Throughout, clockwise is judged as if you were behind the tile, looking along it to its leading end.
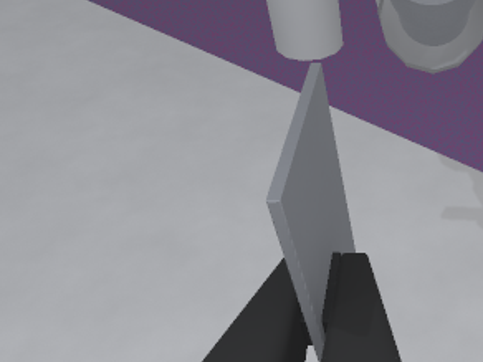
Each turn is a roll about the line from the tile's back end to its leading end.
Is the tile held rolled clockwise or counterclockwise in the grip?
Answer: Counterclockwise

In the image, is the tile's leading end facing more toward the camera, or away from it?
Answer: Away
